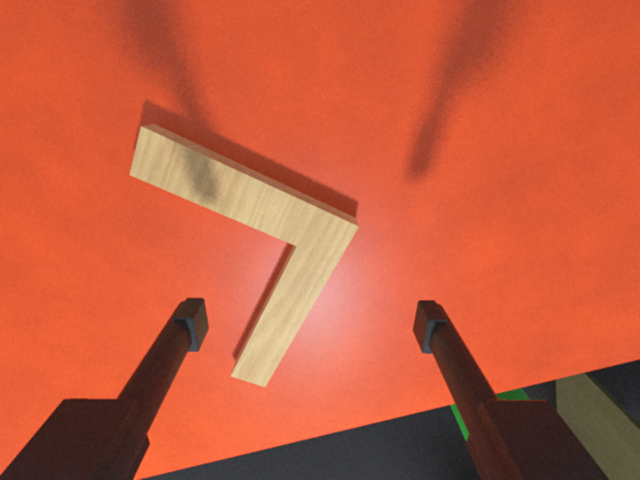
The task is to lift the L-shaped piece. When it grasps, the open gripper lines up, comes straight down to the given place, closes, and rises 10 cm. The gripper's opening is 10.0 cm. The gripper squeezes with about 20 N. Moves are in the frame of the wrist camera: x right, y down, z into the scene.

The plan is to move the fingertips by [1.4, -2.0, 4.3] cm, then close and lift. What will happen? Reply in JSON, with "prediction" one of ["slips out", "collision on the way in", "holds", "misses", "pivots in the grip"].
{"prediction": "misses"}

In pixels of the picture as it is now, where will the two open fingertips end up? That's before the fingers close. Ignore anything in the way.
[256, 264] and [416, 266]

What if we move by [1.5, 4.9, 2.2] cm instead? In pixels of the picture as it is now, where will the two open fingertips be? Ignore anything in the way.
[249, 393] and [430, 394]

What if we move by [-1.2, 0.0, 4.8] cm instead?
[215, 295] and [372, 297]

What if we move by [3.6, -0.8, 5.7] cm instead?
[293, 281] and [442, 283]

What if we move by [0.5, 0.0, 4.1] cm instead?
[240, 297] and [402, 299]

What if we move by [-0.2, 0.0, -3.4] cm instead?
[167, 335] and [435, 337]

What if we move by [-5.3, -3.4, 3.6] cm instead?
[140, 241] and [308, 243]

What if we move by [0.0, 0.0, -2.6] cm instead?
[183, 329] and [434, 331]

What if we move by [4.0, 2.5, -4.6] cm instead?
[277, 422] and [574, 423]
